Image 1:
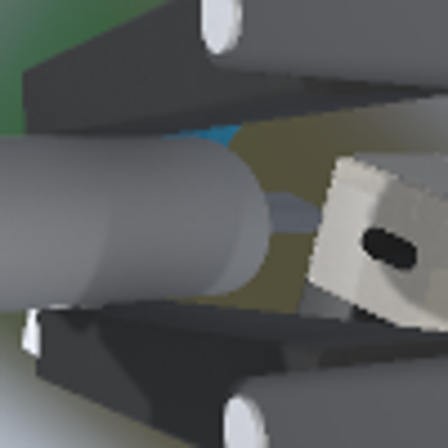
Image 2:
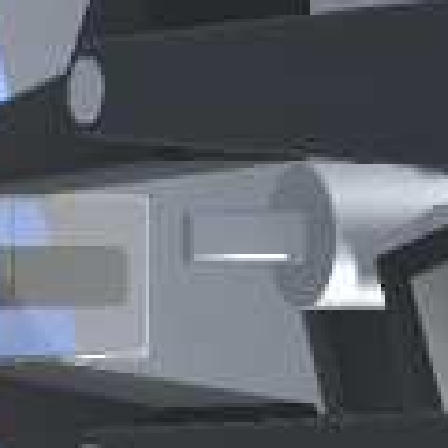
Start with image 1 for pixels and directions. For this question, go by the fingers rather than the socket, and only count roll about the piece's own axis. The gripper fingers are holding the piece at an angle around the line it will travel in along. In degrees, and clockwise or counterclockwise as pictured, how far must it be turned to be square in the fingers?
23 degrees, counterclockwise
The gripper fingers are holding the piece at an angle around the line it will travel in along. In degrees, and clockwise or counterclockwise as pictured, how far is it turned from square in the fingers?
23 degrees, clockwise
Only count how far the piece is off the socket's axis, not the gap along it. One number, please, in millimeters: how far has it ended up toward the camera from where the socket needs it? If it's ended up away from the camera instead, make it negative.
-2.8 mm
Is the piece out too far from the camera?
Yes
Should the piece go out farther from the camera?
No
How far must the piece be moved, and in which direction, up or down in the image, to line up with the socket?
3.9 mm down
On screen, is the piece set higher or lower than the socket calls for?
higher
